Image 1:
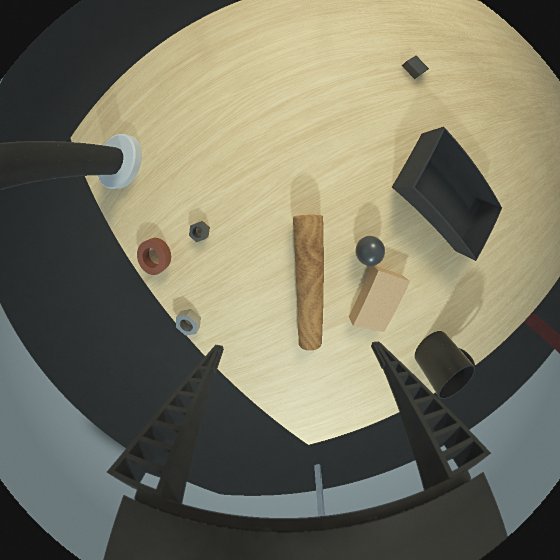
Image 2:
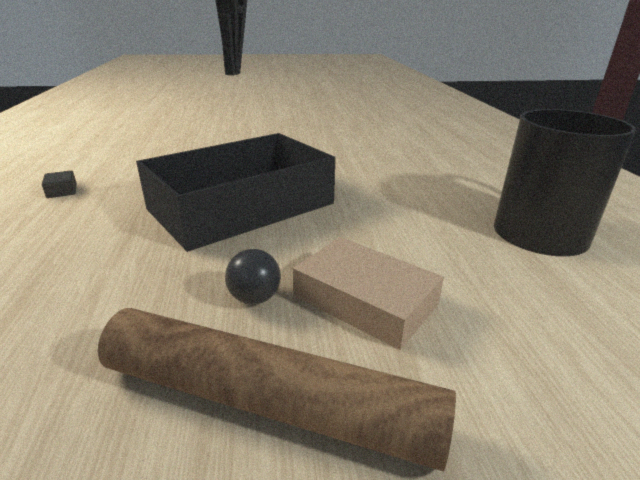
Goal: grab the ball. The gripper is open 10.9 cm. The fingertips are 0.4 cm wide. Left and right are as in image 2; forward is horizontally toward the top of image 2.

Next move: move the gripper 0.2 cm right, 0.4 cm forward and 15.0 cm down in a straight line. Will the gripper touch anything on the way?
No.
